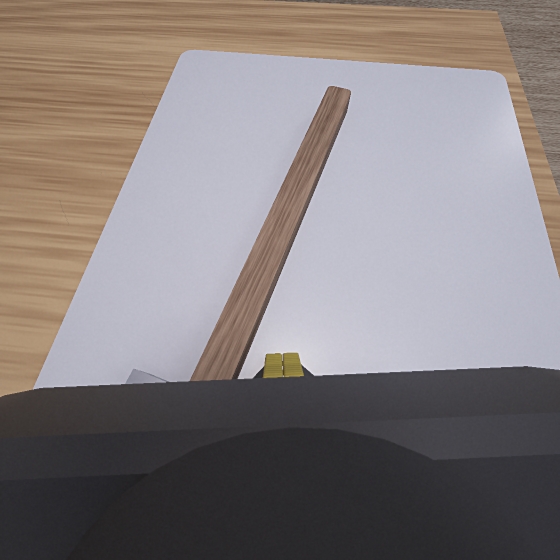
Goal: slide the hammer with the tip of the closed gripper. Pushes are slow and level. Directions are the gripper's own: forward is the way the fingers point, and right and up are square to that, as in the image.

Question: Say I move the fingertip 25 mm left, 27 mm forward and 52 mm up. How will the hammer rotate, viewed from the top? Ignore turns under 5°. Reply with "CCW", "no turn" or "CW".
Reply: CCW

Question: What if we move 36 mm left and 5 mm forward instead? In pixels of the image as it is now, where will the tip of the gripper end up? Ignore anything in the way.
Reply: (216, 362)
